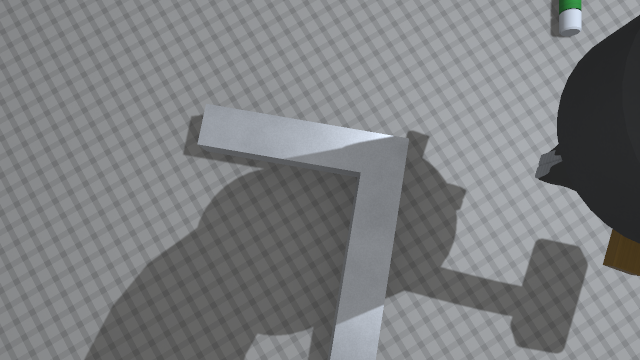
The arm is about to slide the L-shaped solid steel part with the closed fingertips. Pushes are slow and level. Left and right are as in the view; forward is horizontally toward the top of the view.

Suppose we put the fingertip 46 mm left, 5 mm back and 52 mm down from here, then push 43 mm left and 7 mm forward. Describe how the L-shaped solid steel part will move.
It slides, and turns counterclockwise by about 15° (seen from above).
